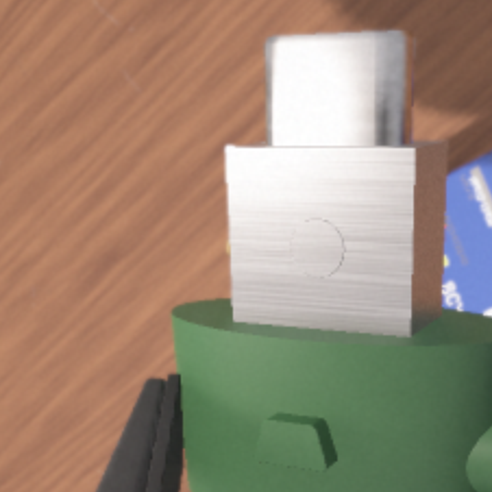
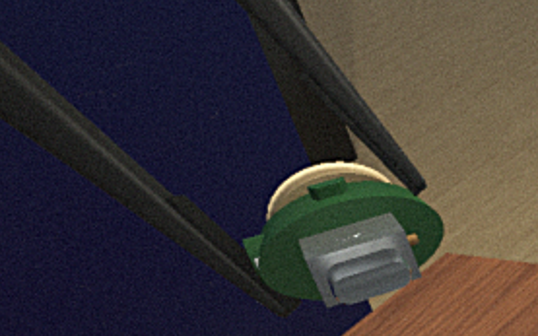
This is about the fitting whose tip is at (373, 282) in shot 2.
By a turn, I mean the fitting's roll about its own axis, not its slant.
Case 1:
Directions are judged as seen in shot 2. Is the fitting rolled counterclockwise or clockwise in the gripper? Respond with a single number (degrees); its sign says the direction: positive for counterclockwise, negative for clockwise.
-26
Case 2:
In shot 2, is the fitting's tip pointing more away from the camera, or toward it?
toward
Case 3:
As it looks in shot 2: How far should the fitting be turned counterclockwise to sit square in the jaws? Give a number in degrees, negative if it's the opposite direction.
26
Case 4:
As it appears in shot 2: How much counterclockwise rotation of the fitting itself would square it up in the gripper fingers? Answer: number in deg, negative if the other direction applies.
26
